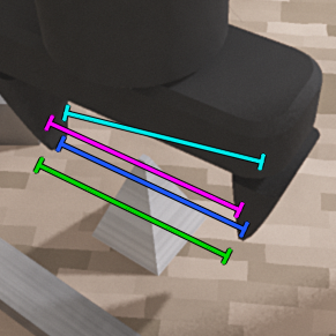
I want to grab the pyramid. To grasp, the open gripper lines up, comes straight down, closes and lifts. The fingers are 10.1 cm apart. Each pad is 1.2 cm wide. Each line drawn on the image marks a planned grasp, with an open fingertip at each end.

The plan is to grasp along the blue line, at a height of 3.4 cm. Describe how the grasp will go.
It's held firmly, and lifts cleanly.
